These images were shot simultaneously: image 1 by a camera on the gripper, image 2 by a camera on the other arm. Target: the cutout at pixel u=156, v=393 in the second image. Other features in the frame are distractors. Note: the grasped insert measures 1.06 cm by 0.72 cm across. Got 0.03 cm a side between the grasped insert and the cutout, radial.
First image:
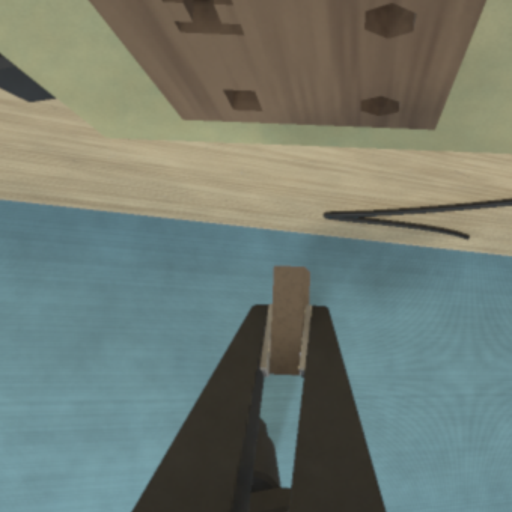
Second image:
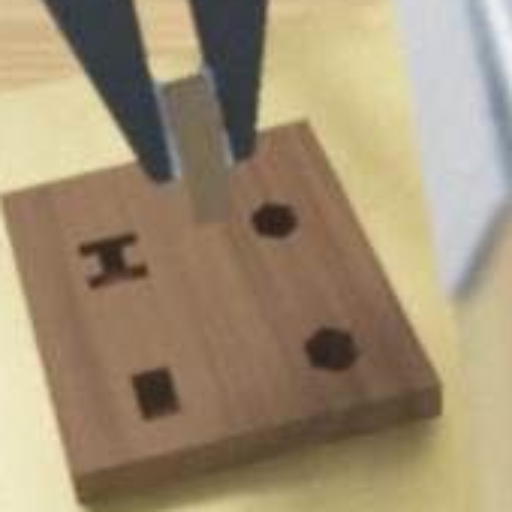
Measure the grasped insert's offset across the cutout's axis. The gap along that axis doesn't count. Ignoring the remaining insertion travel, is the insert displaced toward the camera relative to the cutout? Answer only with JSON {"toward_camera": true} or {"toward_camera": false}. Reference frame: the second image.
{"toward_camera": false}
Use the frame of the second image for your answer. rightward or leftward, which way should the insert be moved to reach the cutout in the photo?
leftward
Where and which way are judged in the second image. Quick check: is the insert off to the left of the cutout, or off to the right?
It's off to the right.
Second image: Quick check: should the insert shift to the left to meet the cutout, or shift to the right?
It should shift to the left.
